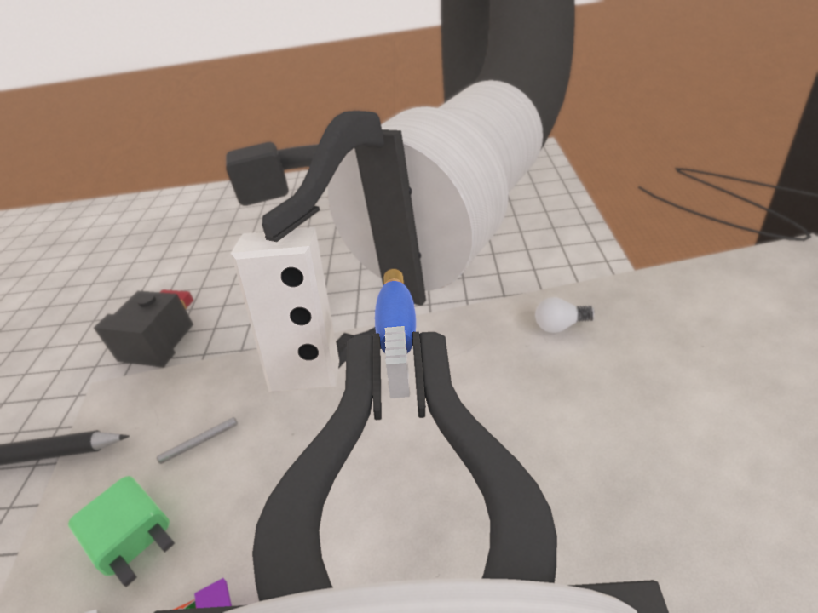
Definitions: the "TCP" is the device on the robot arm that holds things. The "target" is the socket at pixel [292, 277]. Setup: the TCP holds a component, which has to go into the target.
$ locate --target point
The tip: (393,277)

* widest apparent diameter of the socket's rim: 22 px
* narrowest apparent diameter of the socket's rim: 19 px
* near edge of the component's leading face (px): (395,268)
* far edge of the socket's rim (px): (291,286)
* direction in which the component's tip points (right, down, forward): [-0.05, -0.53, 0.85]
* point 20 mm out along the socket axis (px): (282,306)
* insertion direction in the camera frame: [-0.05, -0.50, 0.86]

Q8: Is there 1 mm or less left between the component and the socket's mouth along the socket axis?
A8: yes
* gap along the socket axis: 0.6 mm
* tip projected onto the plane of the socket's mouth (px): (393,276)

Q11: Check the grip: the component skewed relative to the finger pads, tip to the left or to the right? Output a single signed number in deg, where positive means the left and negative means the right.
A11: 0

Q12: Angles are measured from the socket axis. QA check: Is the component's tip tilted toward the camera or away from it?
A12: The tip is tilted 2° toward the camera.

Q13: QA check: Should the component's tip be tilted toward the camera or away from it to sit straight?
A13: The tip should be tilted 2° away from the camera.
